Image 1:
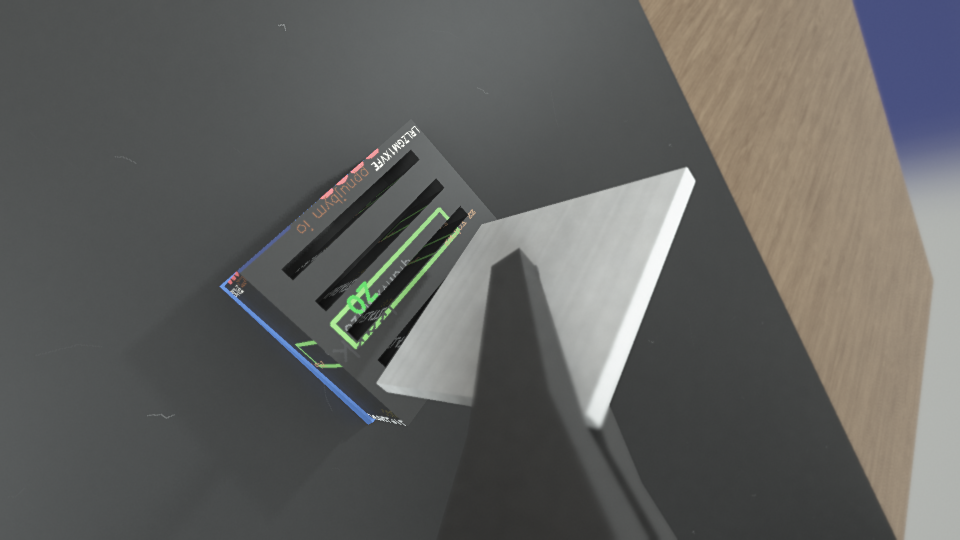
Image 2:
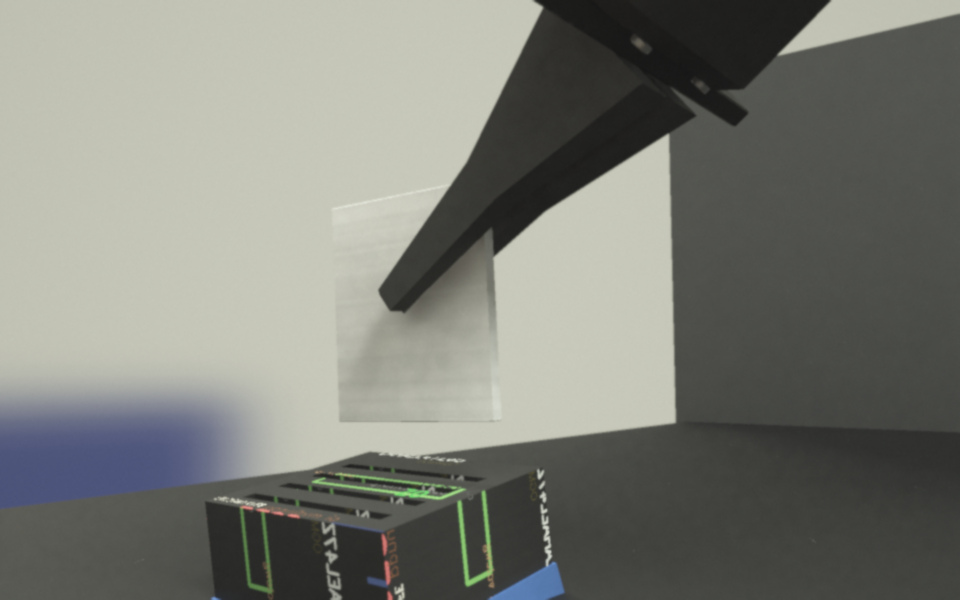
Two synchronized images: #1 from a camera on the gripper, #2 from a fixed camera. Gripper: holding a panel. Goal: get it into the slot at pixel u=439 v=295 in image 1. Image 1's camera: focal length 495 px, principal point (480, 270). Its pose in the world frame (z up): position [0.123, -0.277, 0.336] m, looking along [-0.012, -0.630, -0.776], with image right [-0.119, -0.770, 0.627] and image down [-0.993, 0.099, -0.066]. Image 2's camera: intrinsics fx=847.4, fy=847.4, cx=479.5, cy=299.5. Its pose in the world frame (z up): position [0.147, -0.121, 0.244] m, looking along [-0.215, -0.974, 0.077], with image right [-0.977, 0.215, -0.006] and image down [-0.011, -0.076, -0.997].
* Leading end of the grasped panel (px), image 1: (438, 300)
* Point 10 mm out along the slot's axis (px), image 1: (456, 290)
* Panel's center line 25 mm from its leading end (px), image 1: (502, 293)
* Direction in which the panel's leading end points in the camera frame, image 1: [-0.63, 0.11, 0.77]
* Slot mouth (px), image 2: (408, 472)
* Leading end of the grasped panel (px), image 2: (415, 421)
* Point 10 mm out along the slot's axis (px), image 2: (405, 436)
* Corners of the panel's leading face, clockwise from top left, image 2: (339, 422), (348, 421), (501, 420), (493, 421)
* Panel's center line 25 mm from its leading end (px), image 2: (411, 328)
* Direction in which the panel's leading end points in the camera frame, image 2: [0.05, 1.00, -0.08]
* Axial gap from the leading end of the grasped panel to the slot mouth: 15 mm
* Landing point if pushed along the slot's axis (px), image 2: (421, 478)
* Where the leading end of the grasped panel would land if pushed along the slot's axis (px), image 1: (412, 306)
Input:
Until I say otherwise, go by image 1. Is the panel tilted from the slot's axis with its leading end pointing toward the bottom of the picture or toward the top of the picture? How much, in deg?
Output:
4 degrees up
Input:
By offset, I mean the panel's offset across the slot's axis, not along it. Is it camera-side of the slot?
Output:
Yes.
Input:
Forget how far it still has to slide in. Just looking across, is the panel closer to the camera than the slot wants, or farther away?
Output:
closer
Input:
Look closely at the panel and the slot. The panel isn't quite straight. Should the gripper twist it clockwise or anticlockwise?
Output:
clockwise
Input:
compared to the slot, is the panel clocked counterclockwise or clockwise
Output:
counterclockwise
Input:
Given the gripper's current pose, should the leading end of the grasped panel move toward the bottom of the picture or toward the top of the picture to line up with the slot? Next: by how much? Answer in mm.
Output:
1 mm up
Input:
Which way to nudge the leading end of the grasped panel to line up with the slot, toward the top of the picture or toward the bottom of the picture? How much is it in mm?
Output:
1 mm up
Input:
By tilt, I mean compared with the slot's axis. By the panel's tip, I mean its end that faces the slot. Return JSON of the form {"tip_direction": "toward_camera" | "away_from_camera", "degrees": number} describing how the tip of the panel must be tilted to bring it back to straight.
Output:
{"tip_direction": "away_from_camera", "degrees": 5}
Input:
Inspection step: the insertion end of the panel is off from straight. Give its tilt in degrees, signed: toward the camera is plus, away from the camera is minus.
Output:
5°
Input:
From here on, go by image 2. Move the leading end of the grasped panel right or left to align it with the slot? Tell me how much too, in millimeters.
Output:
3 mm left
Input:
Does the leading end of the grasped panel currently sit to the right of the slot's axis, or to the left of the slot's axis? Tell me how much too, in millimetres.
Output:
3 mm right
